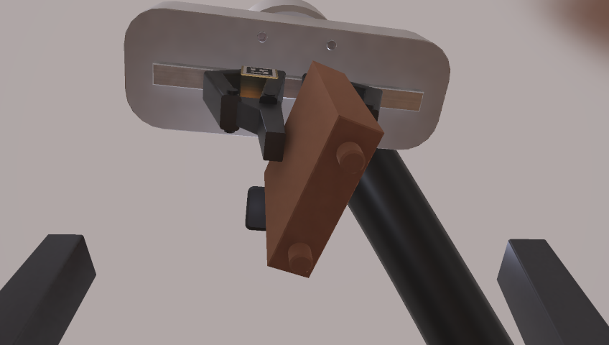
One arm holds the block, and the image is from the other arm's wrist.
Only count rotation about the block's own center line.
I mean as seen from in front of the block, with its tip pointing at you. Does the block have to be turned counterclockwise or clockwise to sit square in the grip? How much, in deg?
Counterclockwise, 16 deg
